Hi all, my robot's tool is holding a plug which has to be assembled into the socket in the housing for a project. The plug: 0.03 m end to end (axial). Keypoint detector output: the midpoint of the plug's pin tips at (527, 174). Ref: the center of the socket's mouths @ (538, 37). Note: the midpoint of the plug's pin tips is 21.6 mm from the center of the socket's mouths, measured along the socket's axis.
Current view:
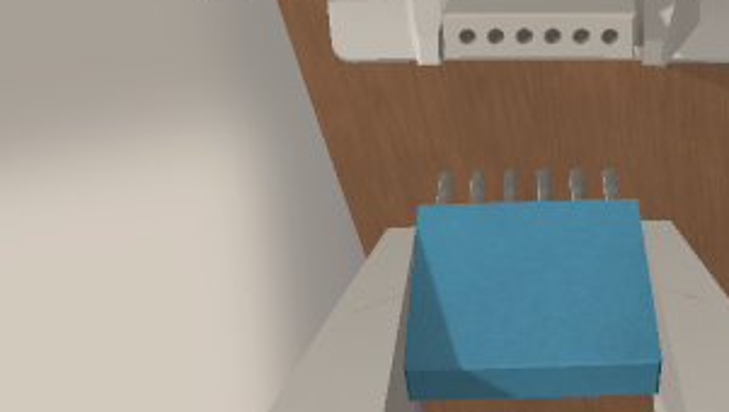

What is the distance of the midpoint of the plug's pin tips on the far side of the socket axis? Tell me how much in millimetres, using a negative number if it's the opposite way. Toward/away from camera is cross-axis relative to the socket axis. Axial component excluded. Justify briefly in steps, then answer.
Tip at (527, 174), socket at (538, 37)
Gap along the axis ≈ 21.6 mm
Pushed straight in, it lands at (535, 93)
Its miss has a component of 56.0 px to the far side
Scale that way ≈ 7.4 px/mm
Offset = 56.0 / 7.4 = 7.6 mm
Answer: 7.6

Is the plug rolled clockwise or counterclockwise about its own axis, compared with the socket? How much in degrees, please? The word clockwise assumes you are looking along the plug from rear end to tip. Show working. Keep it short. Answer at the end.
Across its tip, its midline runs from (441, 176) to (613, 172)
Matched to the socket, that would run from (441, 176) to (613, 172)
So it's rolled about 0°
Answer: 0°

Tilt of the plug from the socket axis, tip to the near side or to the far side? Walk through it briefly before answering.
If it were straight, the plug would be seen about 28° from end-on
It's seen about 37° from end-on
Its rear end leans 37 - 28 = 9° to the far side, so its tip points to the near side
Answer: Near side

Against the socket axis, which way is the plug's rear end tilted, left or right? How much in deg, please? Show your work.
Tip at (527, 174)
20 mm back along its center line: (530, 303)
If it were straight, that would be at (516, 278)
The difference has a component of 17.1 px right
At about 10.91 px/mm, that's 17.1 / 10.91 = 1.6 mm
Its rear end leans asin(1.6 / 20) = 5° that way, so its tip points left
Answer: Right, 5°

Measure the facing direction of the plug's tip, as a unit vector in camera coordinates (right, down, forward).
[-0.03, -0.70, 0.71]

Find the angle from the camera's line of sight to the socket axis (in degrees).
21°
